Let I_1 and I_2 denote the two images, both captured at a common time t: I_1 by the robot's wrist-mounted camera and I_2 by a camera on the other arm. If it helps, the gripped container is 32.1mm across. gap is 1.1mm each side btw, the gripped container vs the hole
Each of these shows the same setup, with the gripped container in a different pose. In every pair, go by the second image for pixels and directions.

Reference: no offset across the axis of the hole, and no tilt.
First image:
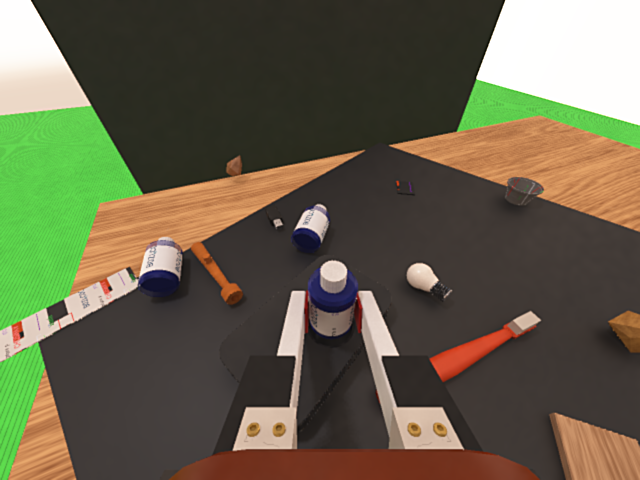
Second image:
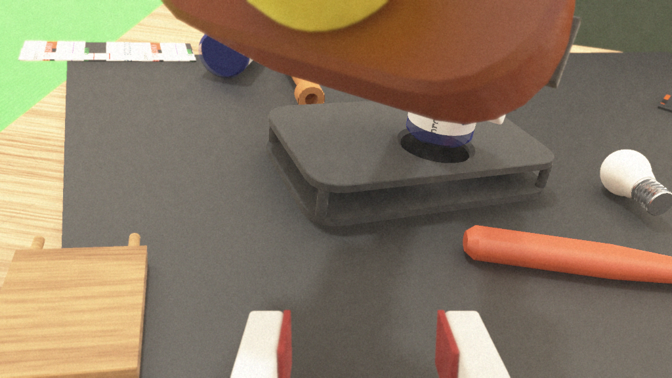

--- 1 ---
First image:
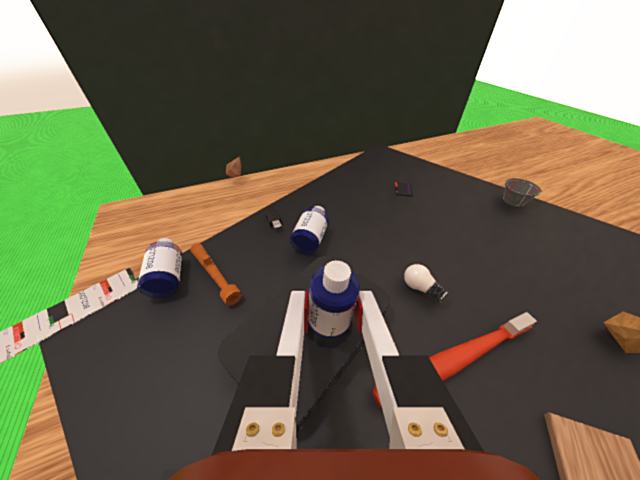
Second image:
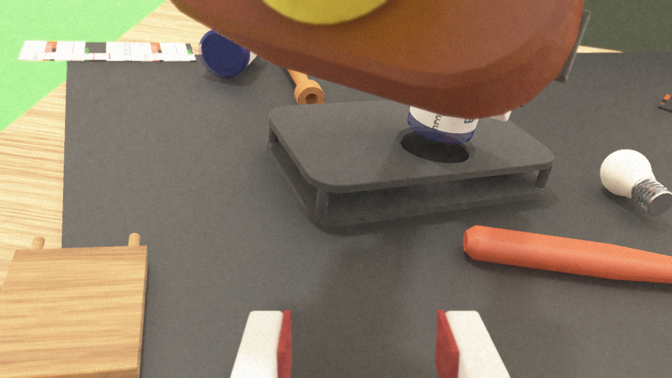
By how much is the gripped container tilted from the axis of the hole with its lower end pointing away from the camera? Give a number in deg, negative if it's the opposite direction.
1
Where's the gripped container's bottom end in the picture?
(438, 130)
